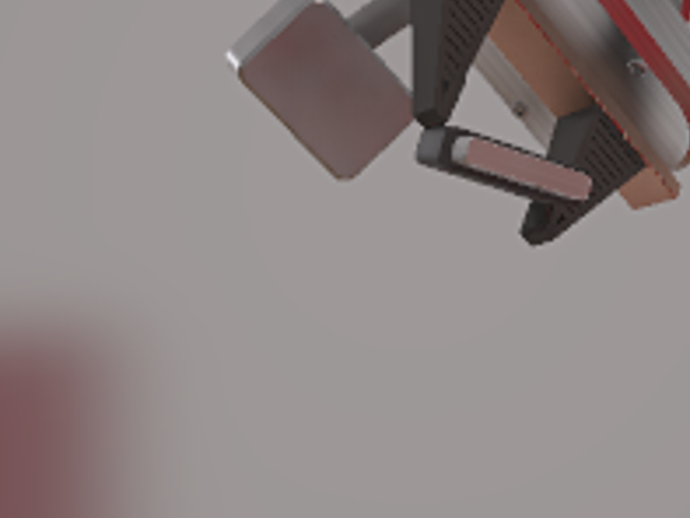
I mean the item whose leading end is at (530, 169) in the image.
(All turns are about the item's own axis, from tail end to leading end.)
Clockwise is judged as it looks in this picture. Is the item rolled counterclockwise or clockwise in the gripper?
counterclockwise

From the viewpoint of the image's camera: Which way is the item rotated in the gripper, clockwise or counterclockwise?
counterclockwise

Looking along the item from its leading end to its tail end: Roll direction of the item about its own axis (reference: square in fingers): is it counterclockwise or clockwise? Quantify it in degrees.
counterclockwise, 26°
